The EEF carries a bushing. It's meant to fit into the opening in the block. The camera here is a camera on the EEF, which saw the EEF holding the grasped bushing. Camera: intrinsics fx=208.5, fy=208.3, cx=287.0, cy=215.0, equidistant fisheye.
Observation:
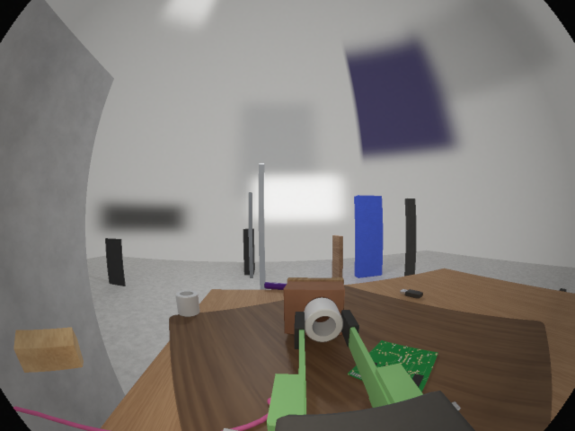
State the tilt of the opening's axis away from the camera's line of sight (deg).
24.0
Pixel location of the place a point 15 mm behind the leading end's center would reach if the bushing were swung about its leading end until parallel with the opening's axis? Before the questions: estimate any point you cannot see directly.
(320, 320)
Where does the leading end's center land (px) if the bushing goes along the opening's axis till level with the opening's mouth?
(321, 309)
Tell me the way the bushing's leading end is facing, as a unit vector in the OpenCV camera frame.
[0.06, 0.06, 1.00]
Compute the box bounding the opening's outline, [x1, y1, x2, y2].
[304, 296, 337, 326]
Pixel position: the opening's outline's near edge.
(321, 296)
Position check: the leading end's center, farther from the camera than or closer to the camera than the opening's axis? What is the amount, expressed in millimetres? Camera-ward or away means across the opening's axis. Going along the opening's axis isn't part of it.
2.2 mm closer
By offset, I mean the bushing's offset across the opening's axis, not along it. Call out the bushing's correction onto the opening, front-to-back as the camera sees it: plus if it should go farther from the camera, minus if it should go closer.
+2.2 mm
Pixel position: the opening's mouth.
(321, 311)
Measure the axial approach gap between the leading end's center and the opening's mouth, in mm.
8.5
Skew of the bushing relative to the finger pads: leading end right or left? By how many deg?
0.0°
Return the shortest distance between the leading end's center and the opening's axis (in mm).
2.2
